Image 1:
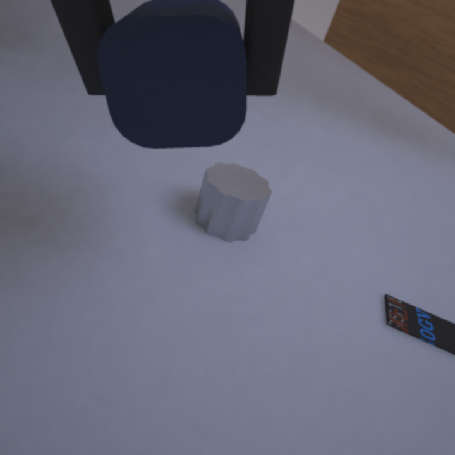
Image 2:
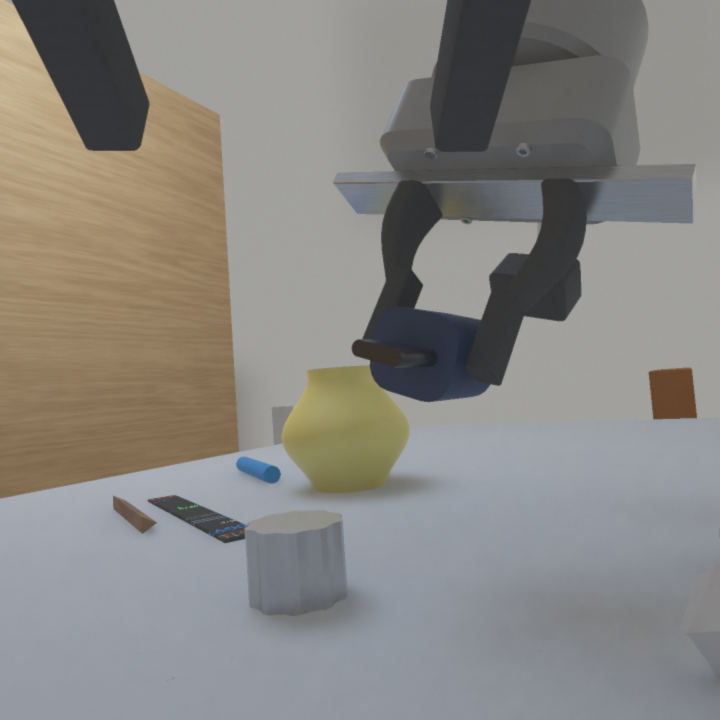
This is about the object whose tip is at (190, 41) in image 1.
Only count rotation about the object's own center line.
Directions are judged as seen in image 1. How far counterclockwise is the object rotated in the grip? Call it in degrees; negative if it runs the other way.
3

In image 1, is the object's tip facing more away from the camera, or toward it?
away

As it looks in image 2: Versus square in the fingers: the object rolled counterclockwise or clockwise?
clockwise
